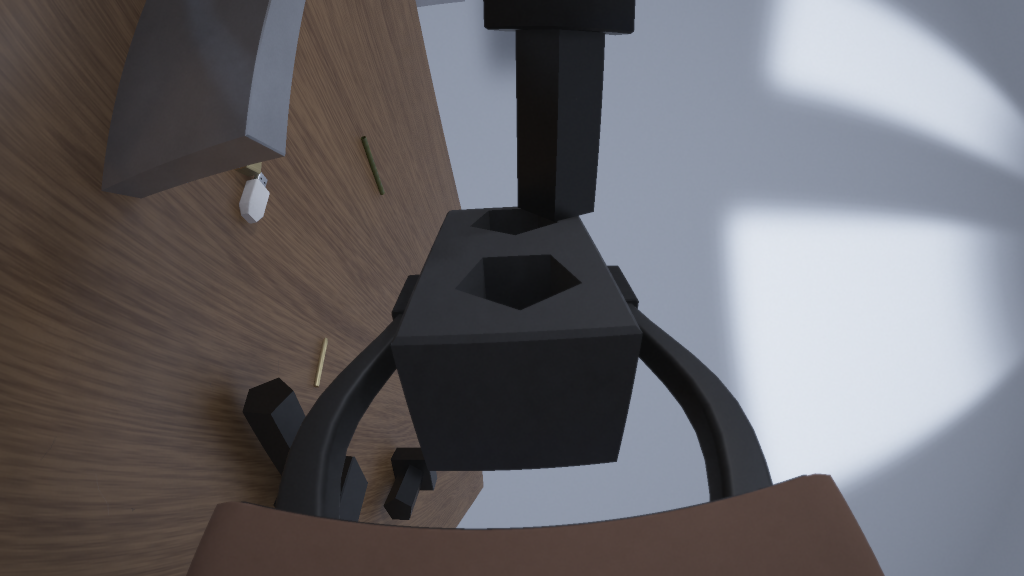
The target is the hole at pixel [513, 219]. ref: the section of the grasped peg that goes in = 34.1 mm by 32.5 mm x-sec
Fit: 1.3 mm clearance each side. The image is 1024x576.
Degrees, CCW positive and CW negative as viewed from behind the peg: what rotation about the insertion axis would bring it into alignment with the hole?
9°

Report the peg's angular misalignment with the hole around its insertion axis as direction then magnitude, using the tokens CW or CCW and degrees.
CW 9

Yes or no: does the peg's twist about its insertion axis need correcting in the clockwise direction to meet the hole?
No

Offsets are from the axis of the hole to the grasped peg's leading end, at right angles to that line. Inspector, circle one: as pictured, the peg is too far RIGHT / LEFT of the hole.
Right

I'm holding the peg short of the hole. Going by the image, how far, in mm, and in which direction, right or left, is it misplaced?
18.9 mm, right

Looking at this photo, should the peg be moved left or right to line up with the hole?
It should be moved left.

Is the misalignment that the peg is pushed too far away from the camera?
Yes

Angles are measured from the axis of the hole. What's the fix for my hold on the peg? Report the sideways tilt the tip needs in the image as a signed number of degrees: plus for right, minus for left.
2°

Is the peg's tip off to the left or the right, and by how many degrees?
The left, 2°

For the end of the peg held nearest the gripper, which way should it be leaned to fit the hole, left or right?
left

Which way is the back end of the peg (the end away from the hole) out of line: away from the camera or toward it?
Toward it

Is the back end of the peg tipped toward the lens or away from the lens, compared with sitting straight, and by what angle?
Toward the lens, 8°

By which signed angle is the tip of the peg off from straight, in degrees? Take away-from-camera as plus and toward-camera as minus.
+8°
